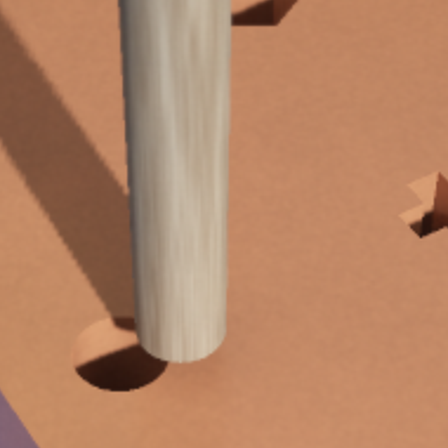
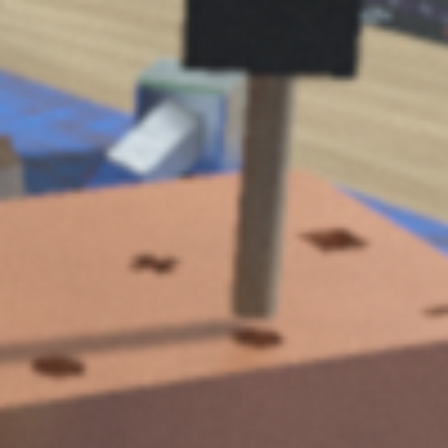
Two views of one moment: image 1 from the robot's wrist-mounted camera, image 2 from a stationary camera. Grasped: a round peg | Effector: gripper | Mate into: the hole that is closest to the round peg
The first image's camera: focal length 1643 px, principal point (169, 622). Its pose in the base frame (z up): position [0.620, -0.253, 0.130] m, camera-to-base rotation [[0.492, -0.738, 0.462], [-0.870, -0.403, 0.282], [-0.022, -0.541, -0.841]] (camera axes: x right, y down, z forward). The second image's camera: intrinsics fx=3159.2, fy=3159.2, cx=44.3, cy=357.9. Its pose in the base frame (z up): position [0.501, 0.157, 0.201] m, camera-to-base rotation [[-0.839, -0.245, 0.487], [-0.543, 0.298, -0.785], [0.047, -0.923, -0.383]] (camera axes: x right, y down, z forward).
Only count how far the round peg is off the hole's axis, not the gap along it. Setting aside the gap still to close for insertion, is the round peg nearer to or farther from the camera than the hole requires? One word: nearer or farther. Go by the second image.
farther
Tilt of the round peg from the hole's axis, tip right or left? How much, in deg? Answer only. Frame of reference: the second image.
0°
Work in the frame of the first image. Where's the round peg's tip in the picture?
(180, 328)
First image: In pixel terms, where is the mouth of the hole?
(120, 353)
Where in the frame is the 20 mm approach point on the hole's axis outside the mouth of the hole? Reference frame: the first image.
(106, 148)
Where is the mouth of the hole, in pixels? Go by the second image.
(256, 338)
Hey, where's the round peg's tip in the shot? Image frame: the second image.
(254, 311)
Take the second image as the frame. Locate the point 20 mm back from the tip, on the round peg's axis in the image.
(264, 177)
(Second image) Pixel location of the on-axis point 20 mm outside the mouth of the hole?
(267, 203)
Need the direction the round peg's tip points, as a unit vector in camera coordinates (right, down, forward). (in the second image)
[-0.05, 0.92, 0.38]
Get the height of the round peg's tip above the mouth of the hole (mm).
2.1
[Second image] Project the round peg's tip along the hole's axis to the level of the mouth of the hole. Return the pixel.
(252, 325)
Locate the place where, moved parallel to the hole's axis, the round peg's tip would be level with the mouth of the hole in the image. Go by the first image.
(181, 347)
